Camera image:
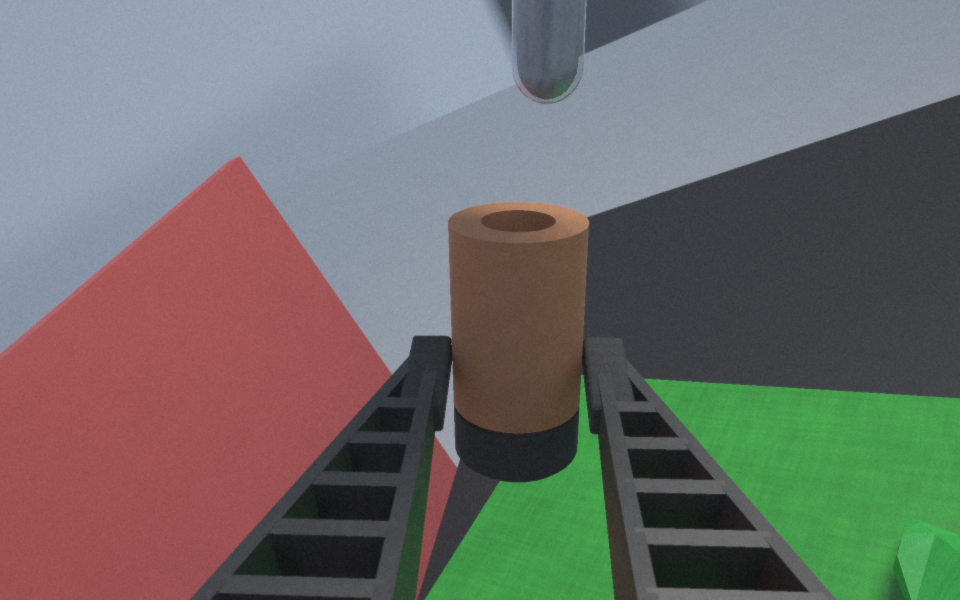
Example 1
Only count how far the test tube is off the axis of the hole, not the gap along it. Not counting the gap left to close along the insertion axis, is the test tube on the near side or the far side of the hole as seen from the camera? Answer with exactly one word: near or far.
near
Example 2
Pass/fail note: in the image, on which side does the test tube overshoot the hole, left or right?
Right
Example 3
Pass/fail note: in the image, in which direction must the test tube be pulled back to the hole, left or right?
Left
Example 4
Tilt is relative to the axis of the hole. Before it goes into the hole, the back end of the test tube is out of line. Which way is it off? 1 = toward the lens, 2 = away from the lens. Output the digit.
2
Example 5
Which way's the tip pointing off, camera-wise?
Toward the camera.
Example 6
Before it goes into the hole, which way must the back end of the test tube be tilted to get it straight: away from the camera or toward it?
The back end must be tilted 2° toward the camera.
